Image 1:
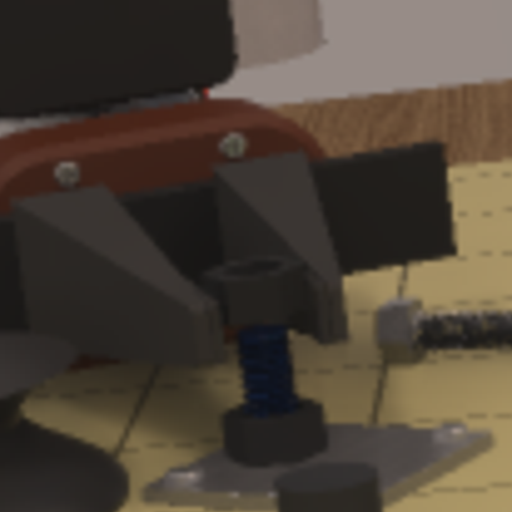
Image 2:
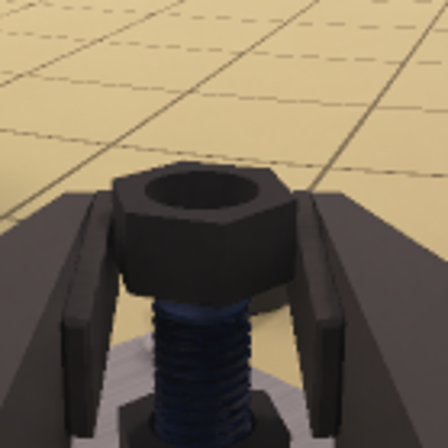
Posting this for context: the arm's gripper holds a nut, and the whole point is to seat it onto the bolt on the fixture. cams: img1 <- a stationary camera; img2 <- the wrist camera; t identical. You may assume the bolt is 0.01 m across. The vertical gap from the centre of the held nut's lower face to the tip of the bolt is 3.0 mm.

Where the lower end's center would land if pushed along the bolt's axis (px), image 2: [202, 297]

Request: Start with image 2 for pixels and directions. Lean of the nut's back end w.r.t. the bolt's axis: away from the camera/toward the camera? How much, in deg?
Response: 0°

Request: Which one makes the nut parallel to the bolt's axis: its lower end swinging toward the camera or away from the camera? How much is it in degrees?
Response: 0°
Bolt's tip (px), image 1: [261, 330]
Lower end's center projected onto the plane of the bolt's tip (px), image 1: [261, 330]
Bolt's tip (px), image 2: [201, 297]

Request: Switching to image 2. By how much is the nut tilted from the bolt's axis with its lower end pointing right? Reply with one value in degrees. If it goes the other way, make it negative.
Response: 0

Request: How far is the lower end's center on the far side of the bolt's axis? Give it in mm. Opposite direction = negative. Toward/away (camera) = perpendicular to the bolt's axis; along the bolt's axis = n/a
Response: 0
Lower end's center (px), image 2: [202, 270]
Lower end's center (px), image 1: [259, 314]
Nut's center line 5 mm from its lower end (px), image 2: [202, 223]
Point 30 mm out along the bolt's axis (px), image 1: [240, 167]
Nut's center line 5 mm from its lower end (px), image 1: [255, 287]
